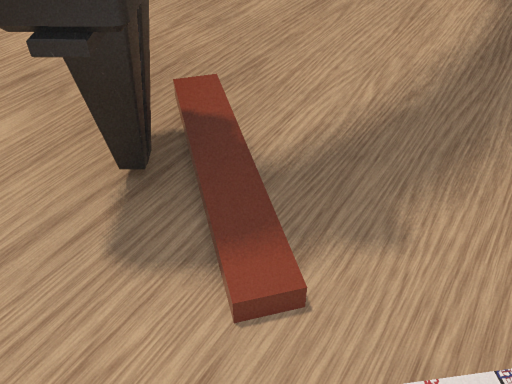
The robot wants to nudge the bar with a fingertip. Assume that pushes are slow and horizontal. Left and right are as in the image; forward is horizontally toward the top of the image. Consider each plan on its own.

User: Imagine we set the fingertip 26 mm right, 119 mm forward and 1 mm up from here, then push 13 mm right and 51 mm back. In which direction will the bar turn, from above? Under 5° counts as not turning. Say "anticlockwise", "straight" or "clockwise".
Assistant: straight

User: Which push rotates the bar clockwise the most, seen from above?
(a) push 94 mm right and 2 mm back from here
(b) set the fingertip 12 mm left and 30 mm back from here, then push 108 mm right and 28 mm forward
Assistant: (a)

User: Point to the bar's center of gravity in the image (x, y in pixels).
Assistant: (223, 165)

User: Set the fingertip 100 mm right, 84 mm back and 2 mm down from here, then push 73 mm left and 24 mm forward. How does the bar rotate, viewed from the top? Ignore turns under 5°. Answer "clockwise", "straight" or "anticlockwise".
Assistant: clockwise

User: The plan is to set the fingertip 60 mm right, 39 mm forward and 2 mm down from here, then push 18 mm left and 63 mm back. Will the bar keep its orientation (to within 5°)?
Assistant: Yes

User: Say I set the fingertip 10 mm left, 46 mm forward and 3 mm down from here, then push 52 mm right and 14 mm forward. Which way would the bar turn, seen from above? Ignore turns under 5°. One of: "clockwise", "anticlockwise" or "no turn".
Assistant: clockwise

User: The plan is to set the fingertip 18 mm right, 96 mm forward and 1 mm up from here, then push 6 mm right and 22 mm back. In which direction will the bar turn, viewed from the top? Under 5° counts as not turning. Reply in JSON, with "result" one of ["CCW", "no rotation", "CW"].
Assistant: {"result": "no rotation"}

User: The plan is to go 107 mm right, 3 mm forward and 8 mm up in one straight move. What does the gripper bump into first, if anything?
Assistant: The bar

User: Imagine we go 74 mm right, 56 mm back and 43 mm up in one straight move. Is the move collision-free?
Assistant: Yes
